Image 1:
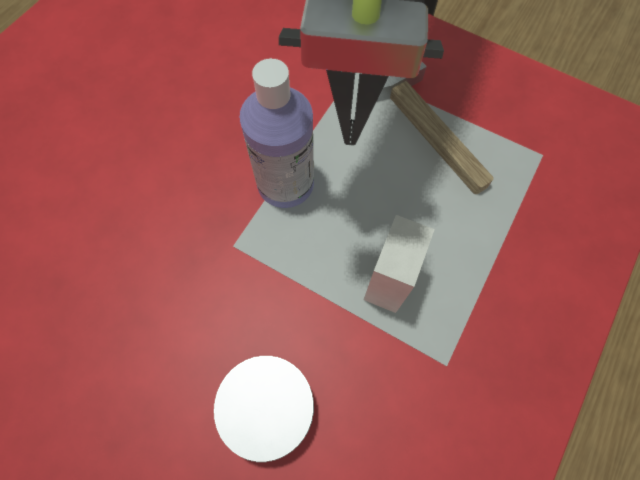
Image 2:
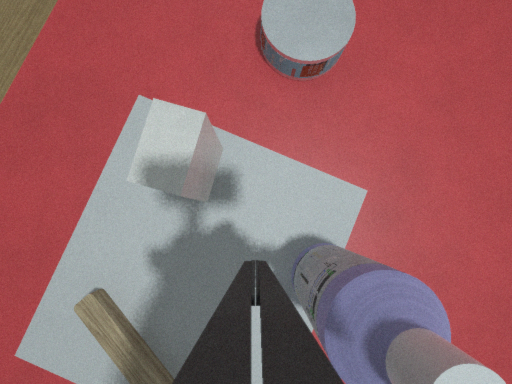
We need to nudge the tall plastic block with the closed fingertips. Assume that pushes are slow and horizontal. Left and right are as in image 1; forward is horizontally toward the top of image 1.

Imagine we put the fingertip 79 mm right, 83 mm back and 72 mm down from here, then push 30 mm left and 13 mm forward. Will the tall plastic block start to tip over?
Yes.
